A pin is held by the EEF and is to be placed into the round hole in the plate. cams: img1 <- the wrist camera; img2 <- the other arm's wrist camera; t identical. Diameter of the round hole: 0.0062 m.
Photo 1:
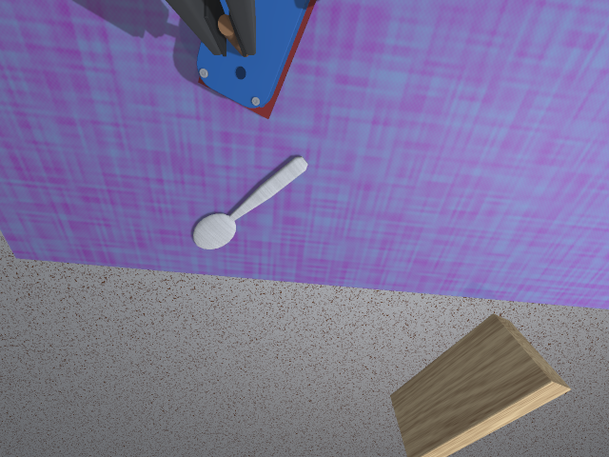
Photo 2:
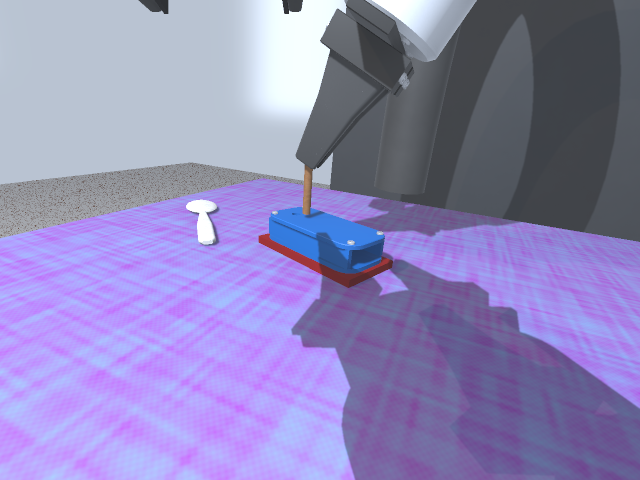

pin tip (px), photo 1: [244, 50]
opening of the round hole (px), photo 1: [240, 72]
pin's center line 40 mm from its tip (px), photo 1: [231, 31]
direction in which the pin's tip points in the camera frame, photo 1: [-0.10, -0.46, 0.88]
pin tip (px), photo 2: [306, 213]
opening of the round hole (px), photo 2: [296, 214]
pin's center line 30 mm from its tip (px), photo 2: [308, 171]
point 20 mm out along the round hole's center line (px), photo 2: [297, 186]
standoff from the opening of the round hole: 3.1 mm
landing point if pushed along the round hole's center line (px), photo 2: [306, 217]
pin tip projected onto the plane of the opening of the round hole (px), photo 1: [246, 51]

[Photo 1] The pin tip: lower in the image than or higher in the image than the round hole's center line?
higher

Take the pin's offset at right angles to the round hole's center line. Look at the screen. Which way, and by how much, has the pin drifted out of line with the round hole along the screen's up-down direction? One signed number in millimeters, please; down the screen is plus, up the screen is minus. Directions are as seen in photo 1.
-9.4 mm

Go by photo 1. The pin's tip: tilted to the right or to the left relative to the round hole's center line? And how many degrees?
left, 5.5°

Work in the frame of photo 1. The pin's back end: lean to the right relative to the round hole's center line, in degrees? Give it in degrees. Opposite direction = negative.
+5.5

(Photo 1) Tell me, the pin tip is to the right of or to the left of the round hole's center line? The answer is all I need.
right

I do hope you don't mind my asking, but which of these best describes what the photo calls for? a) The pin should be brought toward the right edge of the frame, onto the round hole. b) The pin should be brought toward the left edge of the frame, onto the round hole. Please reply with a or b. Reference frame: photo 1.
b

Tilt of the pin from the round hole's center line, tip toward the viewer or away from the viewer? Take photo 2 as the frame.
away

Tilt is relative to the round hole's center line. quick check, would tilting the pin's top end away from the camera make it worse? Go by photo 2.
no
